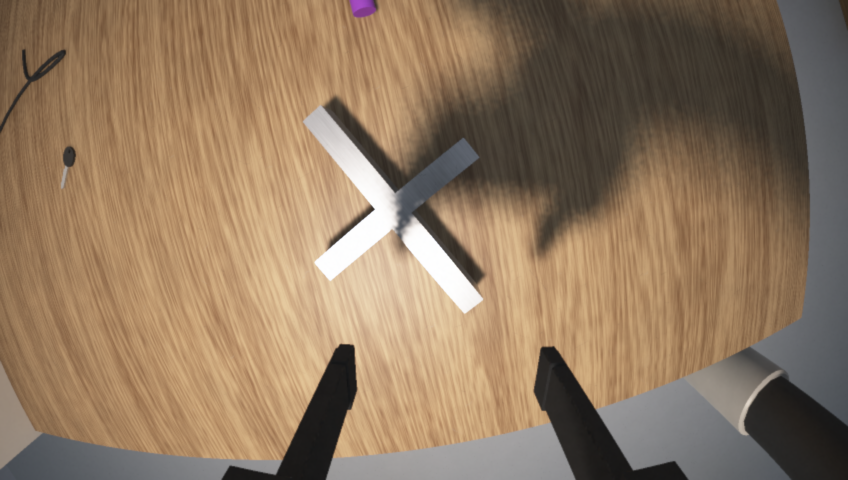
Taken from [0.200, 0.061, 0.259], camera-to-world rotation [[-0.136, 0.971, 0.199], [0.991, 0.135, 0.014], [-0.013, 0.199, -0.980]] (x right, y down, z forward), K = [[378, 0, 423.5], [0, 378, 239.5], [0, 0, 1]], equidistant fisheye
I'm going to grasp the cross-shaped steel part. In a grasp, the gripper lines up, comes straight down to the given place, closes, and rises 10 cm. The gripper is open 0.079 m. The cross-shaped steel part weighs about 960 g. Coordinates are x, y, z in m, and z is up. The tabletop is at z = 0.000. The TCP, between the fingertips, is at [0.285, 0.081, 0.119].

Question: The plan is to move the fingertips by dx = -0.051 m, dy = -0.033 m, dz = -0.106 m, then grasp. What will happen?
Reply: It's held firmly, and lifts cleanly.

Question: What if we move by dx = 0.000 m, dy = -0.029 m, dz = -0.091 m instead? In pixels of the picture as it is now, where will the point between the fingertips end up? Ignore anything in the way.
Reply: [397, 293]

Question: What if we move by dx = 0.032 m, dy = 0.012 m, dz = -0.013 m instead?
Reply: [460, 412]

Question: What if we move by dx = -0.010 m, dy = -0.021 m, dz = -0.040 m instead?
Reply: [406, 310]

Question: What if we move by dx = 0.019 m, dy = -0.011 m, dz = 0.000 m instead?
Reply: [416, 403]

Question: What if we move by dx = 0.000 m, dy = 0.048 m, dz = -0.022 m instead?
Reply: [539, 356]

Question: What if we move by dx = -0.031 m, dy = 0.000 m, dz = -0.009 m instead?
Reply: [458, 298]

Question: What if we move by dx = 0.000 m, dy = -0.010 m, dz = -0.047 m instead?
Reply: [426, 324]

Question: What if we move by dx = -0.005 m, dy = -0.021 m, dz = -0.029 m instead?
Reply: [404, 327]
